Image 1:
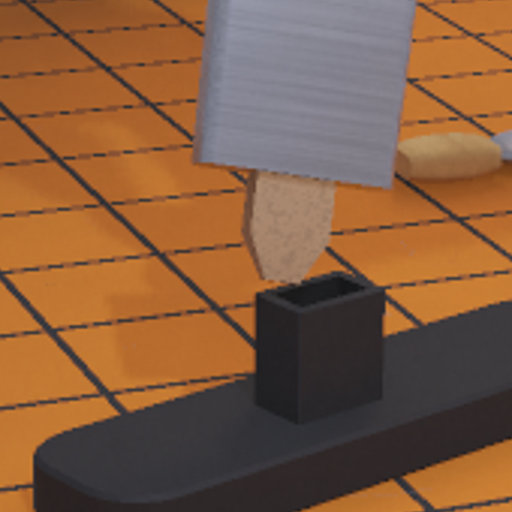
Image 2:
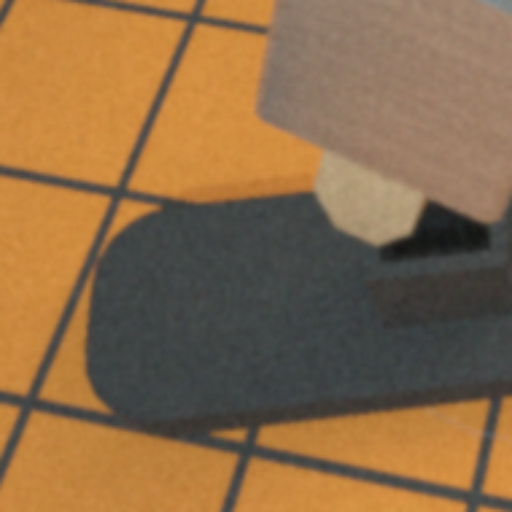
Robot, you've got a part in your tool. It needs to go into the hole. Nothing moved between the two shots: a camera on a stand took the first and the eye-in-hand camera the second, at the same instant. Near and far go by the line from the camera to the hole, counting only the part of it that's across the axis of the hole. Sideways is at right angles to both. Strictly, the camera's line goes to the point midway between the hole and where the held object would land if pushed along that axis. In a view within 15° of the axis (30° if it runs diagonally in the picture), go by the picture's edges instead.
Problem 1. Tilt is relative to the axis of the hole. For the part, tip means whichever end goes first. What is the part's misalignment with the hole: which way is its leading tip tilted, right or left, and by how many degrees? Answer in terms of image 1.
Left, 6 degrees

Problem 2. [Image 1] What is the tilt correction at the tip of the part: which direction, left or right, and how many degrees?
Right, 6°

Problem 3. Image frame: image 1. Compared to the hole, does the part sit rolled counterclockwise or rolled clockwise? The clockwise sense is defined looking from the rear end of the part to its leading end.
Clockwise

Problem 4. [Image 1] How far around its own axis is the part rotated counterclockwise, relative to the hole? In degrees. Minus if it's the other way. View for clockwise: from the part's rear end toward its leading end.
-26

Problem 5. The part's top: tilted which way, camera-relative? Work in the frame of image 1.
Away from the camera.

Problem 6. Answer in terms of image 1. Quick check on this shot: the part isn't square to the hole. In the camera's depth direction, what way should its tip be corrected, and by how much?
Away from the camera, 23°

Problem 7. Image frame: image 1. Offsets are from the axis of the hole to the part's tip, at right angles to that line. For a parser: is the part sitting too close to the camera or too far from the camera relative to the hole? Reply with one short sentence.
It is too close to the camera.

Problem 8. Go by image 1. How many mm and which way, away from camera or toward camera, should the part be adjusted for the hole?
5 mm away from the camera.
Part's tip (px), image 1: (279, 282)
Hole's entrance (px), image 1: (320, 291)
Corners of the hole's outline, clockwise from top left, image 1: (271, 294), (338, 275), (369, 288), (301, 307)
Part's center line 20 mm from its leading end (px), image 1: (296, 141)
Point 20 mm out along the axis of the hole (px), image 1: (322, 158)
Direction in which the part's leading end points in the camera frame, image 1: [-0.11, 0.99, -0.02]
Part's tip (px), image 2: (360, 228)
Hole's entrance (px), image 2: (433, 228)
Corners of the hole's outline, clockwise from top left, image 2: (377, 207), (486, 195), (491, 250), (379, 263)
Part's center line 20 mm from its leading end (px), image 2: (398, 110)
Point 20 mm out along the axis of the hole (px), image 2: (415, 153)
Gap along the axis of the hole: 3 mm
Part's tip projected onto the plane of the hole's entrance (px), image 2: (364, 239)
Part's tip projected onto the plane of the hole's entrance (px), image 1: (279, 303)
